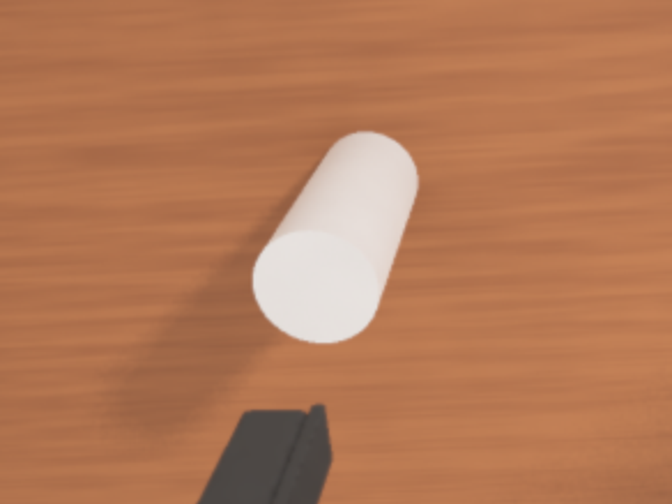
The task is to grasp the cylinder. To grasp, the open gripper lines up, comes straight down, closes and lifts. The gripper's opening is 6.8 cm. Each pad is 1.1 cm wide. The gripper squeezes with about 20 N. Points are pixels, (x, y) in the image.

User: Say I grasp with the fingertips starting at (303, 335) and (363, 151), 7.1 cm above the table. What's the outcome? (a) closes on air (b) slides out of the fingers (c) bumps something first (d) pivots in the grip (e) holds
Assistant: e
